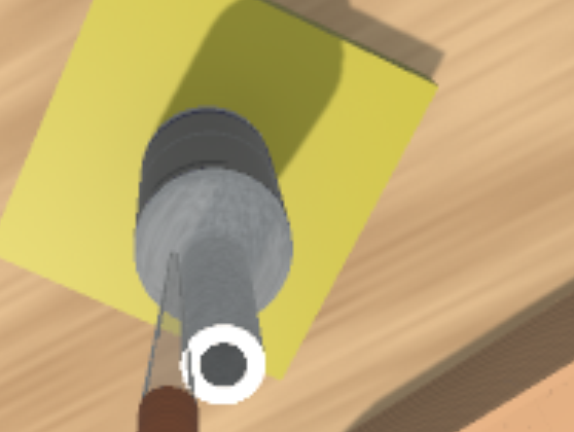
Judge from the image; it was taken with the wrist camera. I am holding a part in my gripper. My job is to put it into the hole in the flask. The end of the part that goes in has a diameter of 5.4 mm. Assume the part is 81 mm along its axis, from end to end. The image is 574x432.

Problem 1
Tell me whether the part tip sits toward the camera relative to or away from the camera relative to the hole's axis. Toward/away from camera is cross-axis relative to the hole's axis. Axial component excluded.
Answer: Toward
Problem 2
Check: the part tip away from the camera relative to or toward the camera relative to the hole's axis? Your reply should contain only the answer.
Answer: Toward
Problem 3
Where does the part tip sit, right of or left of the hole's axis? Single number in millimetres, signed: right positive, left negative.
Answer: -5
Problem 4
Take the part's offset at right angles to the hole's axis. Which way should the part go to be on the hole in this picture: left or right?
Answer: right
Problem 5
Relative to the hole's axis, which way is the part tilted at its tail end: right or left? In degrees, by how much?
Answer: Left, 0.9°
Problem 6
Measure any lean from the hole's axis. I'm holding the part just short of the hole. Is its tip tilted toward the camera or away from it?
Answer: Toward the camera.
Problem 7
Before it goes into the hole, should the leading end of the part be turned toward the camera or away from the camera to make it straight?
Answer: away
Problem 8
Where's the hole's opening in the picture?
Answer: [223, 365]
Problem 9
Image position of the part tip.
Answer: [174, 255]
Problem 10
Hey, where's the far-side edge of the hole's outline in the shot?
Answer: [224, 387]
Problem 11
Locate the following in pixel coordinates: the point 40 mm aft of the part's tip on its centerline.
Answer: [168, 408]
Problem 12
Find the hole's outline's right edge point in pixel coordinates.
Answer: [247, 364]
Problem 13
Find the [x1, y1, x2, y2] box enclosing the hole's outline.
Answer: [198, 342, 247, 387]
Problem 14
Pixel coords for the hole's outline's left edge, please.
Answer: [198, 366]
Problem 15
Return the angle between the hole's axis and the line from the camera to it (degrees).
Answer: 21.1°
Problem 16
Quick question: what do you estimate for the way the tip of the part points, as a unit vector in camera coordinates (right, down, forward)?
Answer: [0.04, -0.48, 0.88]
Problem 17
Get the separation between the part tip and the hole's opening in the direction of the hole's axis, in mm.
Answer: 8 mm
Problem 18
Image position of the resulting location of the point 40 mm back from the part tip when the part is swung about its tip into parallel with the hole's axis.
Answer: [174, 378]
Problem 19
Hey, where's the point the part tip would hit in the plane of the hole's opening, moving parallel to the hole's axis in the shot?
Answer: [174, 236]
